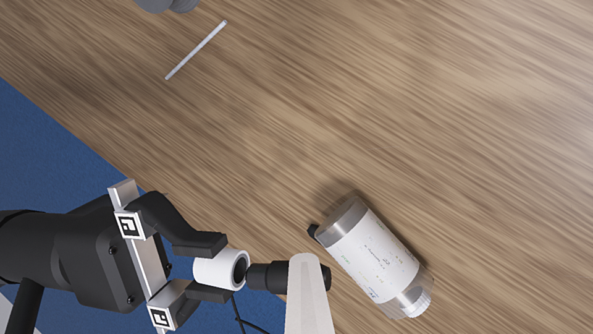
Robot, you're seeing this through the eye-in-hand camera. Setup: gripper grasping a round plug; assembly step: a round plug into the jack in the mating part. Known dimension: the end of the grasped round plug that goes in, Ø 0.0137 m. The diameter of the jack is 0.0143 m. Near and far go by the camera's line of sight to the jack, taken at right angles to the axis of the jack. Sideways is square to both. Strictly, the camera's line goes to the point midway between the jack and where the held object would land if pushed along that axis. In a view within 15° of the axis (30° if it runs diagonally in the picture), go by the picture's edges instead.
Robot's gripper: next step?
Tilt the round plug's tail end 8 degrees down in the image, pivoting on its tip. Move the round plug 2.0 mm up in the image and 3.8 mm farther from the camera. Then push it straight in.
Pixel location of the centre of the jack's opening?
(240, 270)
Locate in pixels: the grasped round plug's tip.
(249, 276)
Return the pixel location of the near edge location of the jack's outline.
(233, 269)
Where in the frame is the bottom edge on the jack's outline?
(237, 283)
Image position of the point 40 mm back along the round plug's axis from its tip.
(322, 278)
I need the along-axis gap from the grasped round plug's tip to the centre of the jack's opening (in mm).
8.2 mm
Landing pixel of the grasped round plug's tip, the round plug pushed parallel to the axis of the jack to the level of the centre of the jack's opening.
(236, 273)
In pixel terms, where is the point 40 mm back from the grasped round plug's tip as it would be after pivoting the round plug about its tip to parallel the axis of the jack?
(321, 290)
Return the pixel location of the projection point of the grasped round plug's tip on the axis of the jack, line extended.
(253, 272)
